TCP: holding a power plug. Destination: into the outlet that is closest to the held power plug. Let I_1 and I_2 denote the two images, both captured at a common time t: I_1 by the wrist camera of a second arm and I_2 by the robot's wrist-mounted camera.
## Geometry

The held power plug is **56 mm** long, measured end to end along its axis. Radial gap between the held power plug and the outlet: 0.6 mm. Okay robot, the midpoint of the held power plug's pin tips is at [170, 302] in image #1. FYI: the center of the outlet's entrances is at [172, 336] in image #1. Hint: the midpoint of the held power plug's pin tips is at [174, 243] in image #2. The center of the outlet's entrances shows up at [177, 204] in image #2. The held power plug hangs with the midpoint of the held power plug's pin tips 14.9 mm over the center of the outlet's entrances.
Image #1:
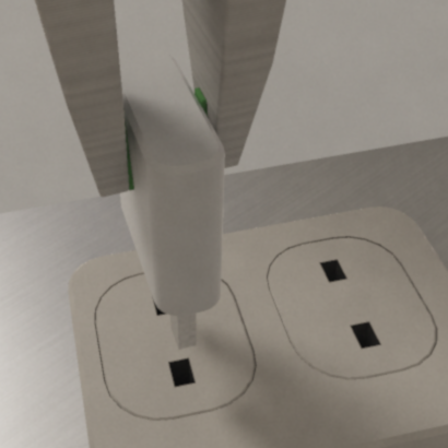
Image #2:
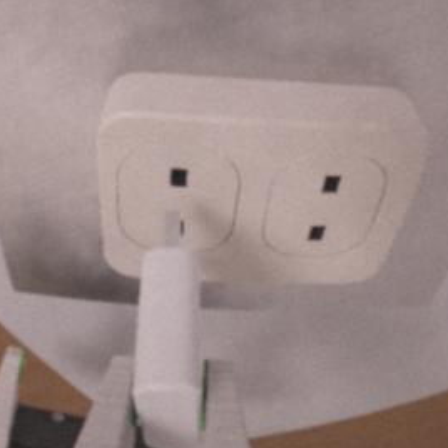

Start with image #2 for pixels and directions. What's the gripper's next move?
Twist the power plug 4° clockwise, as seen from its tail end. Move the power plug 1.6 mm toward the viewer. Then push it straight in.
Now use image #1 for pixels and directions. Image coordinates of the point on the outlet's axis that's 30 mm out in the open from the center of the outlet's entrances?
[165, 252]
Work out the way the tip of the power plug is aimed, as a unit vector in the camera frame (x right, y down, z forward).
[0.02, 0.74, 0.67]
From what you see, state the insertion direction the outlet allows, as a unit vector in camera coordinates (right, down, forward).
[0.05, 0.74, 0.67]
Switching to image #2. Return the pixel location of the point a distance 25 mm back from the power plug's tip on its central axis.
[172, 315]
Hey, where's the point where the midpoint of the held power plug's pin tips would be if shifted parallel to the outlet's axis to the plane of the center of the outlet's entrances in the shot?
[176, 207]
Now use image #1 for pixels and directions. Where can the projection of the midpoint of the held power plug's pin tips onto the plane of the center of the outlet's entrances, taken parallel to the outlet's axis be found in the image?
[173, 341]
